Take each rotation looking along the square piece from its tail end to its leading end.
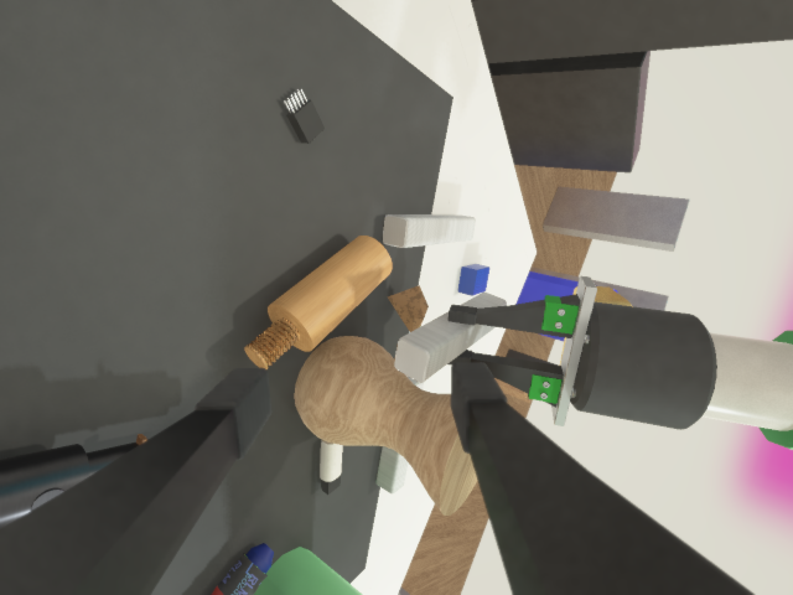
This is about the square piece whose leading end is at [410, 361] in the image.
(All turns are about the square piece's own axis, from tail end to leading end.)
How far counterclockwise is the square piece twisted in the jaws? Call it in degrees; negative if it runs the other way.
7
